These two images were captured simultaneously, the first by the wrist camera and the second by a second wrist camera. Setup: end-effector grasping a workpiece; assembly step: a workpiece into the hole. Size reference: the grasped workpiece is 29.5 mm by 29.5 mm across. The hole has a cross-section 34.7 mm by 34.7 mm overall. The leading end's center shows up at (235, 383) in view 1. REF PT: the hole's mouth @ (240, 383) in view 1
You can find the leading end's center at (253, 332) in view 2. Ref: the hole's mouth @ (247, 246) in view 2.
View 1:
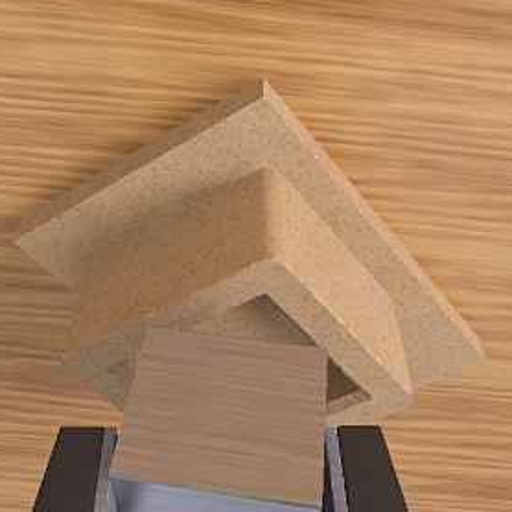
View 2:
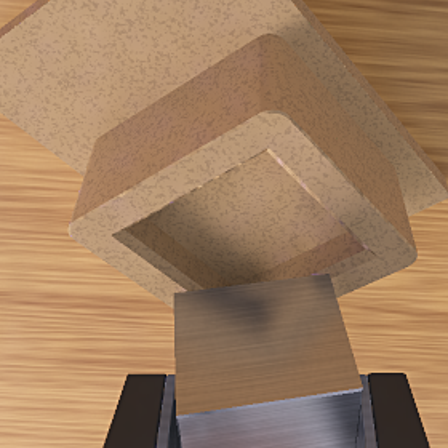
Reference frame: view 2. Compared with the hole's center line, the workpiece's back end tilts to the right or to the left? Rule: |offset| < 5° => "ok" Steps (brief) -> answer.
Leading end at (253, 332)
20 mm back along its center line: (268, 433)
If it were straight, that would be at (254, 440)
The difference has a component of 14.4 px to the right
At about 5.78 px/mm, that's 14.4 / 5.78 = 2.5 mm
Its back end leans asin(2.5 / 20) = 7° that way, so its leading end points to the left
So: Right
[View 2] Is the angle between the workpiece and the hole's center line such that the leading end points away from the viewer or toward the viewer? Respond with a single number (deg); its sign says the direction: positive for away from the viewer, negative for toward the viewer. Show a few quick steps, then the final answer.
Leading end at (253, 332)
20 mm back along its center line: (268, 433)
If it were straight, that would be at (254, 440)
The difference has a component of 5.1 px toward the viewer
At about 2.71 px/mm, that's 5.1 / 2.71 = 1.9 mm
Its back end leans asin(1.9 / 20) = 5° that way, so its leading end points away from the viewer
So: +5
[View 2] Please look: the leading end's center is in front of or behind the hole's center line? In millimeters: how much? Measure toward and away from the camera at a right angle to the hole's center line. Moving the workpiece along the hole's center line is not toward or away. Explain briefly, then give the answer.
View 2: leading end at (253, 332), hole at (247, 246)
View 1: leading end at (235, 383), hole at (240, 383)
Let g be the gap along the axis, d the offset away from view 2's camera, and s the offset to the right in view 2
s ≈ 1.3 mm
In view 2 it looks 16.6 mm out along the axis: 0.78 g + 0.62 d = 16.6
In view 1 it looks 0.0 mm out along the axis: 0.83 g - 0.56 d - 0.02 s = 0.0
Solving: g = 9.8 mm, d = 14.5 mm
So: Behind, 14.5 mm
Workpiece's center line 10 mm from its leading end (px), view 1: (227, 441)
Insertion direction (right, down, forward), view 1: [0.02, -0.53, 0.85]
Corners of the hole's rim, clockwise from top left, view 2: (123, 236), (266, 157), (367, 256), (233, 317)
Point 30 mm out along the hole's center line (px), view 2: (246, 399)
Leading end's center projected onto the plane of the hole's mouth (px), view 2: (253, 290)
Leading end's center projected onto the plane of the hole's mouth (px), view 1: (236, 336)
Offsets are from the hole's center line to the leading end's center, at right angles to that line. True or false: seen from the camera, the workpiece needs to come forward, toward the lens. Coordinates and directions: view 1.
False
